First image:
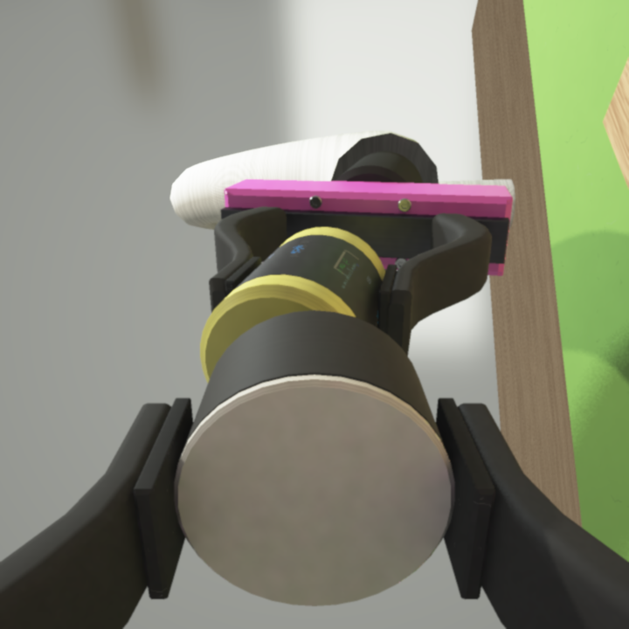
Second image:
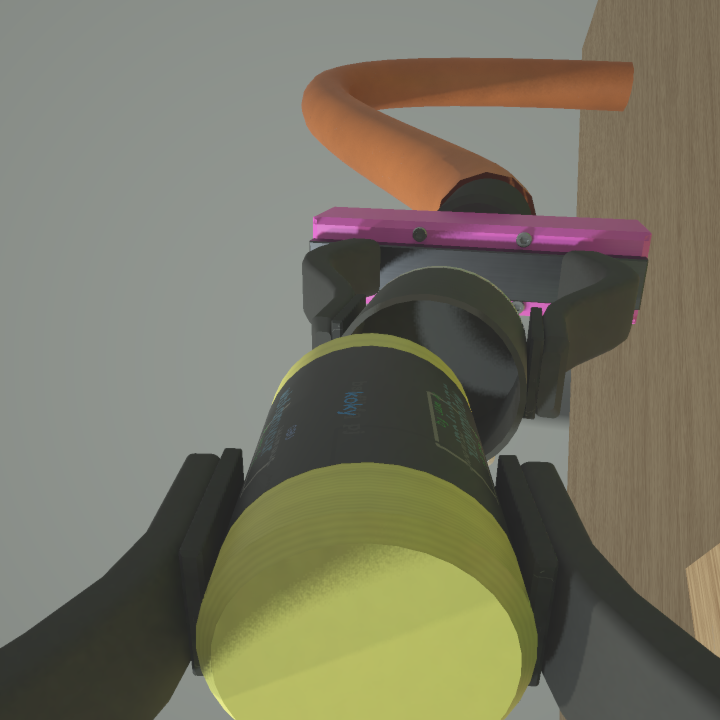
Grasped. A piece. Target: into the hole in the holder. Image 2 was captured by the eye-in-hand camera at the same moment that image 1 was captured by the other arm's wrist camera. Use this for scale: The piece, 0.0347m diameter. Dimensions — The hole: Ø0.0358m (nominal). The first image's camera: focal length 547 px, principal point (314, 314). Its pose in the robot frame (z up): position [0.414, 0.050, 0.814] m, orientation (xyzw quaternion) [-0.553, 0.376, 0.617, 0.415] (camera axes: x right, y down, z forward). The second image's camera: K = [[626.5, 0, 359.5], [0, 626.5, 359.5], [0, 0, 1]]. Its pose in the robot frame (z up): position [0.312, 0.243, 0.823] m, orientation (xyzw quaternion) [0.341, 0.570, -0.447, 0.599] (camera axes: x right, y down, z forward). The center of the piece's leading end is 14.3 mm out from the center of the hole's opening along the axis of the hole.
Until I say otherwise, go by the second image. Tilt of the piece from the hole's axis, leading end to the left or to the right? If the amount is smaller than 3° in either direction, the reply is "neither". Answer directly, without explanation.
left

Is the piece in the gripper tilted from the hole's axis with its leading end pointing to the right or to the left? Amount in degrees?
12° left

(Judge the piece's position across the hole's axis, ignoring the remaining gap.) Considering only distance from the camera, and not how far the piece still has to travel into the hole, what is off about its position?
It is too far from the camera

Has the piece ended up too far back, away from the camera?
Yes

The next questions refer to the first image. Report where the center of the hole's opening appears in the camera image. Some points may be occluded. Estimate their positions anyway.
(314, 411)

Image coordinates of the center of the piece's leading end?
(277, 369)

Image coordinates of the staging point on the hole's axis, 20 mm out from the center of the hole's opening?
(314, 360)

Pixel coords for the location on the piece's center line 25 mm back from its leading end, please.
(305, 321)

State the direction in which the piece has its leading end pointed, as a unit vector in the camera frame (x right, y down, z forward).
[-0.22, 0.37, -0.90]

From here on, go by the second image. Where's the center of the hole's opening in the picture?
(424, 389)

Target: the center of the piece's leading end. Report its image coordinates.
(370, 422)

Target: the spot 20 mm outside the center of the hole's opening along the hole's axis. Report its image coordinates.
(406, 438)

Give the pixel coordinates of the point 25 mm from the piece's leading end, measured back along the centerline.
(368, 506)

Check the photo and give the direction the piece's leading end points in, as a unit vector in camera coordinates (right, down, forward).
[0.03, -0.38, 0.93]

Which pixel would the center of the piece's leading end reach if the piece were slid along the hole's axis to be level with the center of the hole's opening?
(387, 389)

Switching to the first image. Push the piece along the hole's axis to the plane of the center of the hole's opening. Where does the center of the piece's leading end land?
(271, 407)

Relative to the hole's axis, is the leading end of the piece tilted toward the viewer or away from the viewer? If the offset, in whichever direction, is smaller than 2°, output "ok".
ok

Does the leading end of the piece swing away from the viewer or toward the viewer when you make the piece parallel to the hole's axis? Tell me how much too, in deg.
1° toward
